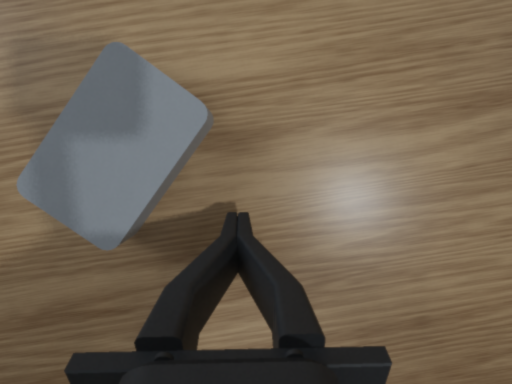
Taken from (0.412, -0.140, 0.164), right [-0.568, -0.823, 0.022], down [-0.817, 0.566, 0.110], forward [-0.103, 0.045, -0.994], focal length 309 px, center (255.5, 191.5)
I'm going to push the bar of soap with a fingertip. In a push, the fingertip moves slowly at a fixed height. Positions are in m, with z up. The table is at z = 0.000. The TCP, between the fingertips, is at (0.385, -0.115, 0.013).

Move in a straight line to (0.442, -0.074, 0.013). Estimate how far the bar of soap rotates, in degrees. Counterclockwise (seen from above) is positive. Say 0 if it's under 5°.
-33

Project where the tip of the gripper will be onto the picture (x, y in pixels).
(101, 184)

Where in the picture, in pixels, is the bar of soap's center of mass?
(122, 150)

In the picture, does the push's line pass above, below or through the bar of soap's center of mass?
Below it
